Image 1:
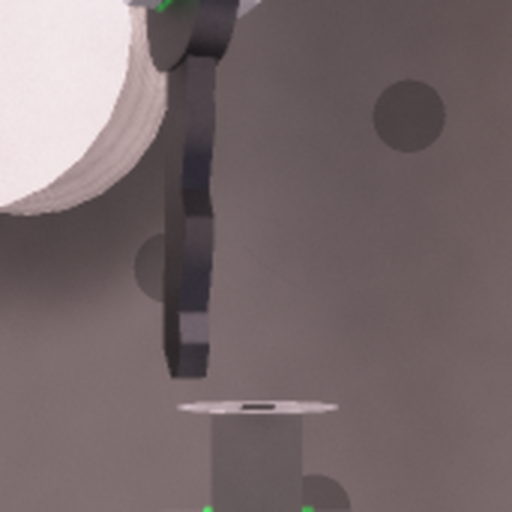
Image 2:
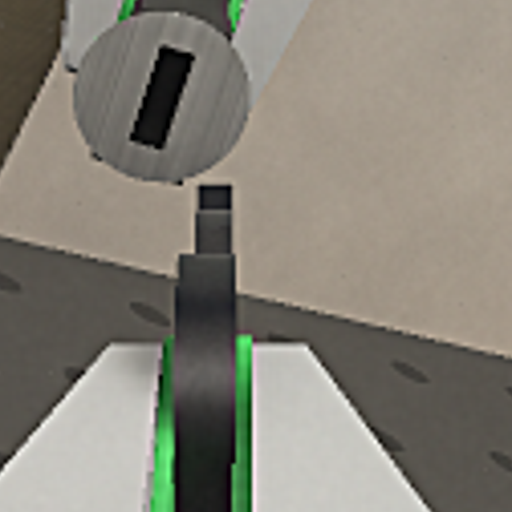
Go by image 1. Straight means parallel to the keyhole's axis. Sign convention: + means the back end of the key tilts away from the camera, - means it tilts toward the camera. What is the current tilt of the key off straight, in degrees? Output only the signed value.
+6
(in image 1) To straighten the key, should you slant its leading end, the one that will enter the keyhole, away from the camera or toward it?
away
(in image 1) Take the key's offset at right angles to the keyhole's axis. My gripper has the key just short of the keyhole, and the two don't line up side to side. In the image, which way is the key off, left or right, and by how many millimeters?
Left, 6.2 mm
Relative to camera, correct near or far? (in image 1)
Near
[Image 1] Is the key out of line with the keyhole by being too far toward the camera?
No
